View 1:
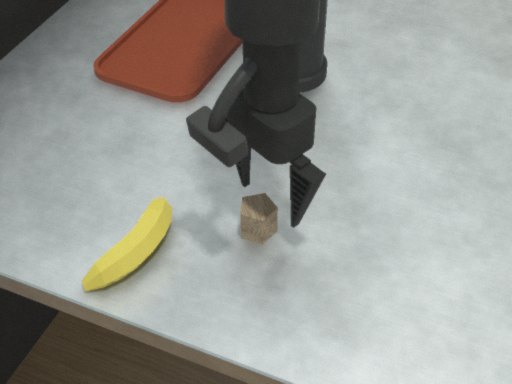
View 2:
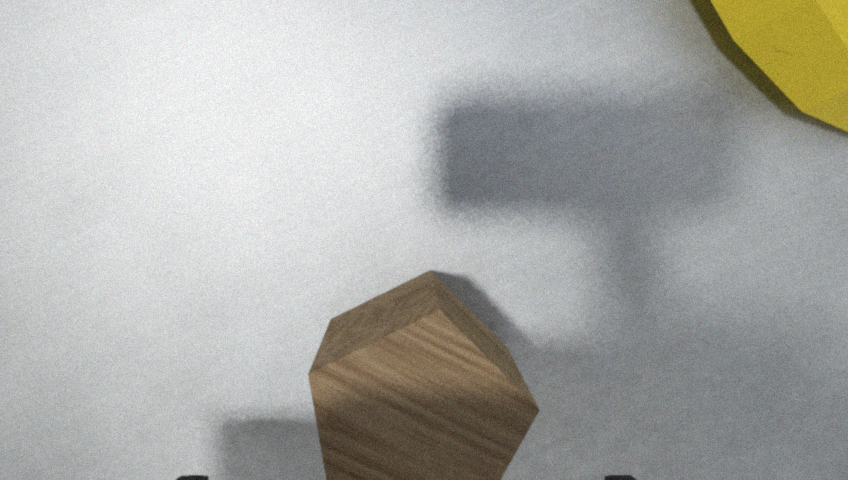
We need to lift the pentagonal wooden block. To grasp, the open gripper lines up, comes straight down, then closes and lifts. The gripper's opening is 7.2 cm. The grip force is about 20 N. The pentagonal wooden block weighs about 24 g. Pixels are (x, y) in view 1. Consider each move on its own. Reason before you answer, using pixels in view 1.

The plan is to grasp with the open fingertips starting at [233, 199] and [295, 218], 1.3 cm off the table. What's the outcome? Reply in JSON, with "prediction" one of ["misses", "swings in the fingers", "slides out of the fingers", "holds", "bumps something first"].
Way in: clear.
The fingers overlap it by 2.5 cm from their tips.
They meet a corner or a slope.
That's too steep for friction to hold.
Answer: {"prediction": "slides out of the fingers"}

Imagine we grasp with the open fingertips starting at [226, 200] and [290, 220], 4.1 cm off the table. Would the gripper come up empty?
Way in: clear.
Between the pads: nothing. They close 0.3 cm short of it.
Answer: Yes

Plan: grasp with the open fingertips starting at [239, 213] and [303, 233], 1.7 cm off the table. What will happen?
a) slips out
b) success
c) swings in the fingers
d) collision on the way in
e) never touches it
Way in: clear.
The fingers overlap it by 2.1 cm from their tips.
Width at the pads: 3.7 cm
Once gripped, the pads press on it about 20° from head-on.
Weight: about 24 g
Center of mass: [257, 218], 0.1 cm horizontally from the middle of where it's gripped
The pads can hold that.
Answer: b
